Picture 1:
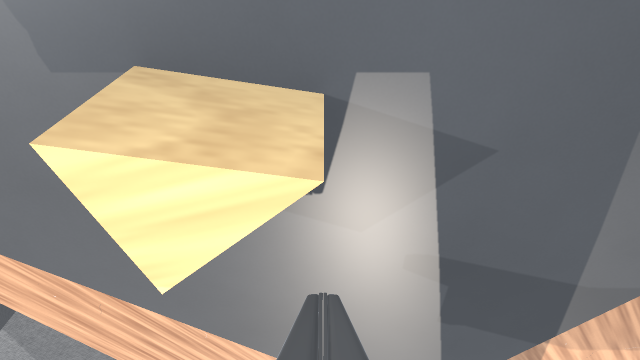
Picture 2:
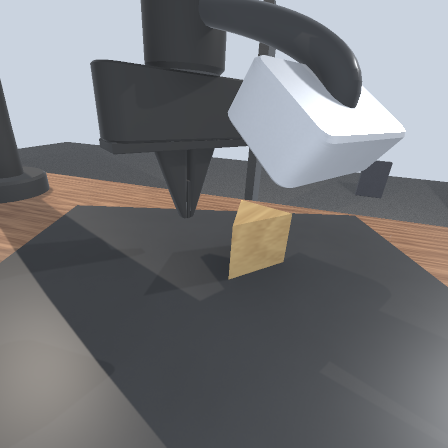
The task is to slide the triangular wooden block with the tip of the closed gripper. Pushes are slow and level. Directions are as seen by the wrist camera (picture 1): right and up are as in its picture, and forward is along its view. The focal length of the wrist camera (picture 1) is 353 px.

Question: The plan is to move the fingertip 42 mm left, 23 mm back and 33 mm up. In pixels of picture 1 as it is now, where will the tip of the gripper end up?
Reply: (152, 198)

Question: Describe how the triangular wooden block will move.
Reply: It slides, and turns clockwise by about 45° (seen from above).

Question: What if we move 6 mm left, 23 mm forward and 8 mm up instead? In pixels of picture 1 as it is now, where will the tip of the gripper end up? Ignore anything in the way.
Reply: (307, 257)

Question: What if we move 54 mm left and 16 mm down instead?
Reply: (148, 354)

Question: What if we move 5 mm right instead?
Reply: (338, 300)

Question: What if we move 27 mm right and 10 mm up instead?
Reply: (410, 268)
